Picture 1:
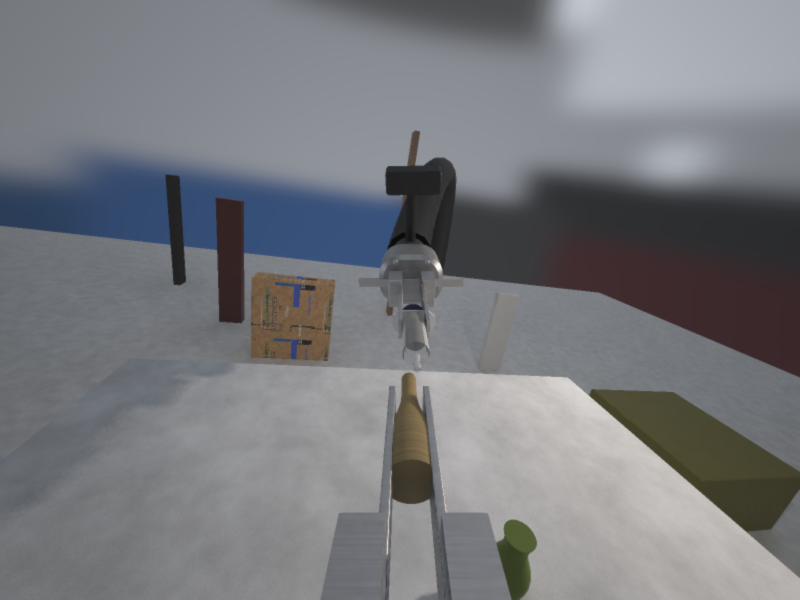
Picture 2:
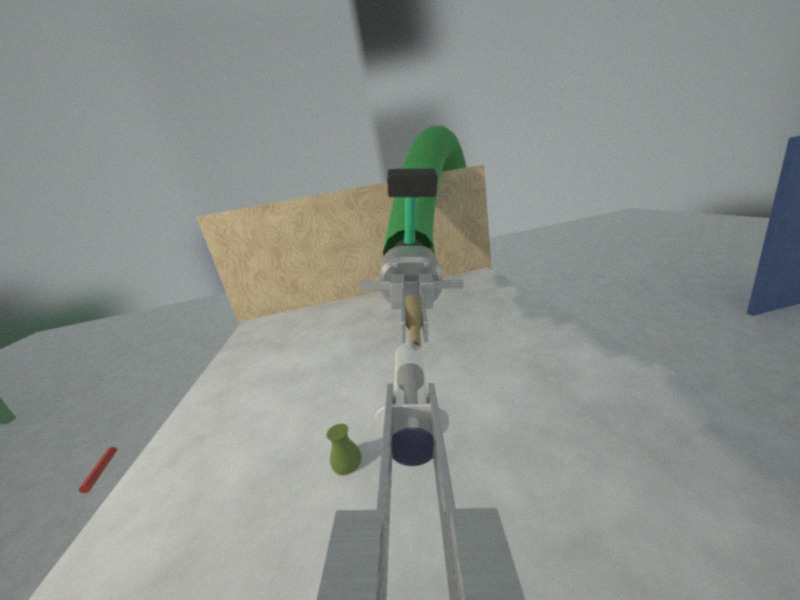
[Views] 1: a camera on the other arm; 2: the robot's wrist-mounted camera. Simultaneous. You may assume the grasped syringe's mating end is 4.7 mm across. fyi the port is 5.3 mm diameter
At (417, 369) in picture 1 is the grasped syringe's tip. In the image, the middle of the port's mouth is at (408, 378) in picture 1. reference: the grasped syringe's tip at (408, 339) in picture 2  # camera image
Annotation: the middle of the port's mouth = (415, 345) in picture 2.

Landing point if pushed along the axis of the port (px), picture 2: (408, 338)
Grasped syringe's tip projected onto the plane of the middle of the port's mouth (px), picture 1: (417, 370)
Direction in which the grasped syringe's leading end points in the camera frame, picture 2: [0.00, -0.38, 0.92]

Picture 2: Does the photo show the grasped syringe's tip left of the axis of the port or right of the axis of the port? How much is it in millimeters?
Left, 5 mm
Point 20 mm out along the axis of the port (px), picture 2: (416, 361)

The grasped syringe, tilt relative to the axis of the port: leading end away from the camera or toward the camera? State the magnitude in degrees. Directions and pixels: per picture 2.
0.0 deg
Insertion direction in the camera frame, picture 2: [0.00, -0.38, 0.92]
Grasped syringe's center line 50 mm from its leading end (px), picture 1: (414, 335)

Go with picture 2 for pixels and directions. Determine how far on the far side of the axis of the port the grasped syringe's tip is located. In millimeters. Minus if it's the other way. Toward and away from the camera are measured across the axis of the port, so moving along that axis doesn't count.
-6

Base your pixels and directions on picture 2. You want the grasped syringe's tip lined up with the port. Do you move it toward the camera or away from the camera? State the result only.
Away
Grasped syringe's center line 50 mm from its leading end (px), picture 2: (410, 384)
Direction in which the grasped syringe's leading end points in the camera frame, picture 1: [0.00, 0.29, -0.96]
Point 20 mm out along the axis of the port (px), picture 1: (408, 362)
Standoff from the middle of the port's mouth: 1 mm

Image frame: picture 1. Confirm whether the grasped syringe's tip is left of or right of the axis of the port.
Right

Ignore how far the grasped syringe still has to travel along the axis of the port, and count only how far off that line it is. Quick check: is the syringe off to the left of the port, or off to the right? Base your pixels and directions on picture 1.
It's off to the right.
